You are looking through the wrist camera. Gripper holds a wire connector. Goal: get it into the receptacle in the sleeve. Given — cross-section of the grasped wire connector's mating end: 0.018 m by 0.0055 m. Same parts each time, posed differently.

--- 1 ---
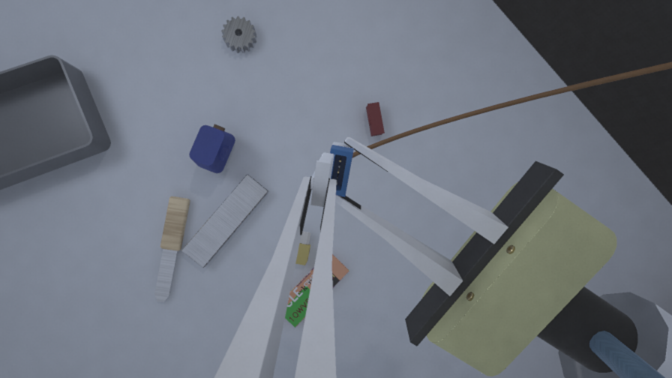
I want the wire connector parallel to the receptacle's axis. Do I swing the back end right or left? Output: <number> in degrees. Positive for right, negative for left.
0
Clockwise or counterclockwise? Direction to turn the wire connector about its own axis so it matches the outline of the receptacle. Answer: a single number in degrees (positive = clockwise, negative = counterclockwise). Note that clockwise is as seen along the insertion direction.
1
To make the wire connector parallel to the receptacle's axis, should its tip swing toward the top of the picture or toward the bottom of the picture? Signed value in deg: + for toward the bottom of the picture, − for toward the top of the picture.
0
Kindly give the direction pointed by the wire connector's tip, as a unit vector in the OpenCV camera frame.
[0.05, -0.26, 0.97]
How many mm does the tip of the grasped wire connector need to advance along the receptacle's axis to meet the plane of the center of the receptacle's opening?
Can't tell exactly from nearly end-on: probably 0 to 14 mm. A look from the side would help.

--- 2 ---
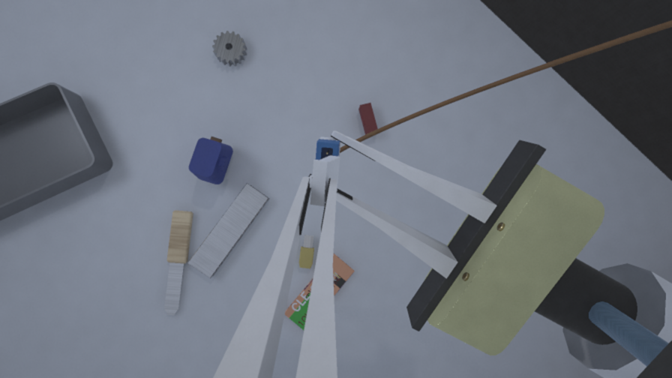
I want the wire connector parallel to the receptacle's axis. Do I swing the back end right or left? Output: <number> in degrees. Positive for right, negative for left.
9
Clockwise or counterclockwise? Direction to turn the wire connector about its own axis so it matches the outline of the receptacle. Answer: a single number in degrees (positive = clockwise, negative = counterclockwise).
0
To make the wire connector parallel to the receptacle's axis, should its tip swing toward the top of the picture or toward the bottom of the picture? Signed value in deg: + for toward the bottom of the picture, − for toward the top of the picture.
-3
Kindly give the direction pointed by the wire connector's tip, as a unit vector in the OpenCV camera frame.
[0.20, -0.18, 0.96]
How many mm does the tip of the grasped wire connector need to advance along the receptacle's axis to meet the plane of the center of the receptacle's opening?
Can't tell exactly from nearly end-on: probably 1 to 21 mm. A look from the side would help.

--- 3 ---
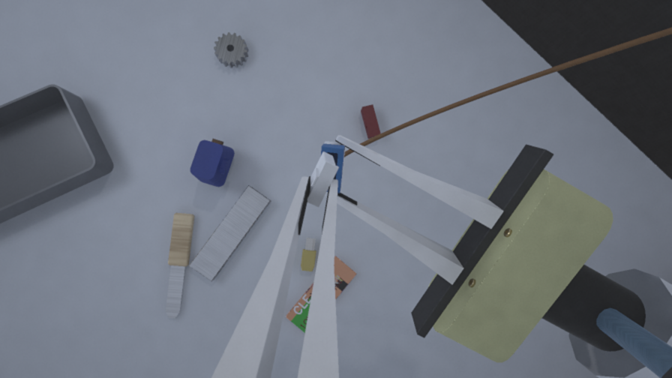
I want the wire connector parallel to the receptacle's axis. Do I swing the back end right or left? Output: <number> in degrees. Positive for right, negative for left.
-7
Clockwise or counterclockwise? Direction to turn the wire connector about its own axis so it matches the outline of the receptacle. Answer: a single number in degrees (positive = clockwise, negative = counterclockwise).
-22
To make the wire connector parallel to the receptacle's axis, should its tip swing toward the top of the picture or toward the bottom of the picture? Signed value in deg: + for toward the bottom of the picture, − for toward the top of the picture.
3
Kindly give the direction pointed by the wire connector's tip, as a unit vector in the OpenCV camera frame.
[-0.09, -0.28, 0.96]
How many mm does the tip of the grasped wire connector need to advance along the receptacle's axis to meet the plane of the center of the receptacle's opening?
Can't tell exactly from nearly end-on: probably 0 to 18 mm. A look from the side would help.

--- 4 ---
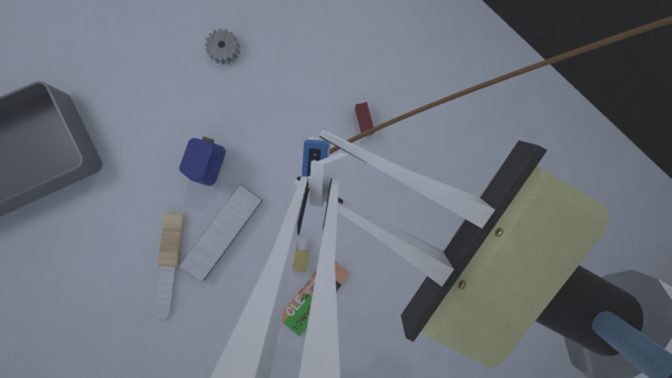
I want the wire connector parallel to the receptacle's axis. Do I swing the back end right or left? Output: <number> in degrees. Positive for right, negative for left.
22
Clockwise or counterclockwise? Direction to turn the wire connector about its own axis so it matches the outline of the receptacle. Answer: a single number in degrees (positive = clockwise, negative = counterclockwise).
0
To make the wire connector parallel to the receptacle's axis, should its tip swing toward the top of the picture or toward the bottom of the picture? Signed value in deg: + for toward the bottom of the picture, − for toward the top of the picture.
2
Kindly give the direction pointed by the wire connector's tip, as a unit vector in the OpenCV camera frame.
[0.41, -0.25, 0.88]
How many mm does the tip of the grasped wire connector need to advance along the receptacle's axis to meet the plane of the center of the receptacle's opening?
Can't tell exactly from nearly end-on: probably 0 to 11 mm. A look from the side would help.

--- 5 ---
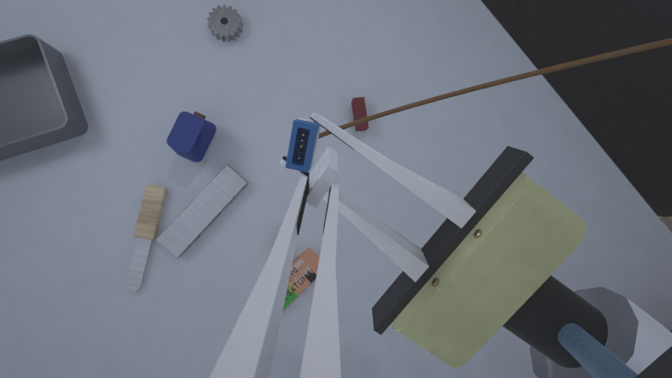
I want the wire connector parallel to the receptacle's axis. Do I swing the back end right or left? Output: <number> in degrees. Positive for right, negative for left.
-4
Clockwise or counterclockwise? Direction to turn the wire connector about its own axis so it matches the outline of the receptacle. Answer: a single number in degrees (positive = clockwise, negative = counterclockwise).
-21
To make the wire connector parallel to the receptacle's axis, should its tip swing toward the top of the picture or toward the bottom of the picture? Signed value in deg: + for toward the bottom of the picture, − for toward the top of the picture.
12
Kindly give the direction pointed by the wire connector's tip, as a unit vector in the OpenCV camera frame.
[-0.03, -0.43, 0.90]
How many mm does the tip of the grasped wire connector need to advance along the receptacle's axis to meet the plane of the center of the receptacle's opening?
Can't tell exactly from nearly end-on: probably 0 to 9 mm. A look from the side would help.

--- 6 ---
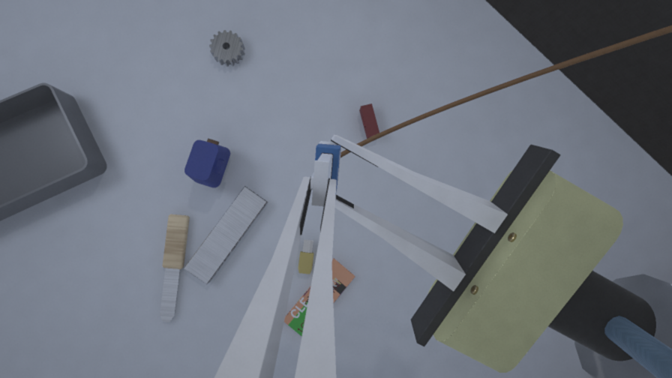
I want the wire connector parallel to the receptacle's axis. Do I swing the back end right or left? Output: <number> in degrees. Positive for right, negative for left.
0
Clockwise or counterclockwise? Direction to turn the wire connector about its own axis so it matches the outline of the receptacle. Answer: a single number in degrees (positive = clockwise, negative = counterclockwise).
0
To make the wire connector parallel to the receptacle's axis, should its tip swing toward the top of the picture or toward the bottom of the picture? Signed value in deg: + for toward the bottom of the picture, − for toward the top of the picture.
0
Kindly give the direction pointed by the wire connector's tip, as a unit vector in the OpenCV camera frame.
[0.04, -0.24, 0.97]
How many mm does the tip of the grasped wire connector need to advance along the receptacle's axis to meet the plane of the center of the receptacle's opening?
Can't tell exactly from nearly end-on: probably 0 to 8 mm. A look from the side would help.

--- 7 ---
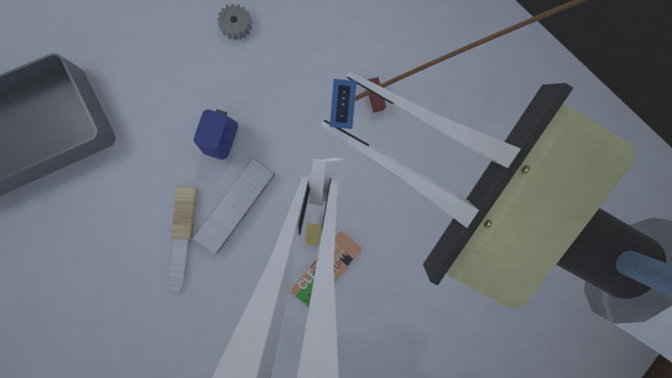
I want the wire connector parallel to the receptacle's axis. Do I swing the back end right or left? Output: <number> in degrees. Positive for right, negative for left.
16
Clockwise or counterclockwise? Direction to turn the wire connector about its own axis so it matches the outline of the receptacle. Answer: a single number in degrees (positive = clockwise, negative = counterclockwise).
0
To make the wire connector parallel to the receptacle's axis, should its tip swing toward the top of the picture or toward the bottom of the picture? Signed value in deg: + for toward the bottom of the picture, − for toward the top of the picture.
-6
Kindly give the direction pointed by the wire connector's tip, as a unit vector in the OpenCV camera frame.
[0.31, -0.13, 0.94]
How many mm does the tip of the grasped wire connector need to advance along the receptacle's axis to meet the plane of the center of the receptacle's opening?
Can't tell exactly from nearly end-on: probably 1 to 21 mm. A look from the side would help.

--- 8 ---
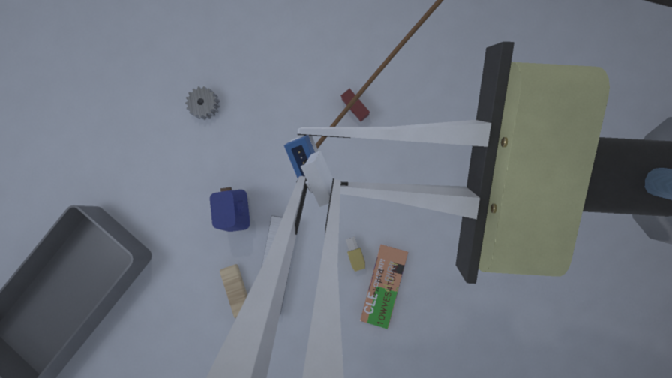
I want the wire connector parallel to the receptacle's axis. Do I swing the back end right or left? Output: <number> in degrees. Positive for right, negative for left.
0
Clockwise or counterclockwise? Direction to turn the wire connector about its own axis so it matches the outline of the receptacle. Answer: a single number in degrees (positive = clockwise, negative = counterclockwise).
2
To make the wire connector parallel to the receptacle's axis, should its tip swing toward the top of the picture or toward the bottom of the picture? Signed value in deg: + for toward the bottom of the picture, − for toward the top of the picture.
2
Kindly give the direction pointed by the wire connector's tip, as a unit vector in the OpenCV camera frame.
[0.04, -0.29, 0.96]
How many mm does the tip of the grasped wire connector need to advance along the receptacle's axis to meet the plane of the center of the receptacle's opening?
Can't tell exactly from nearly end-on: probably 0 to 13 mm. A look from the side would help.
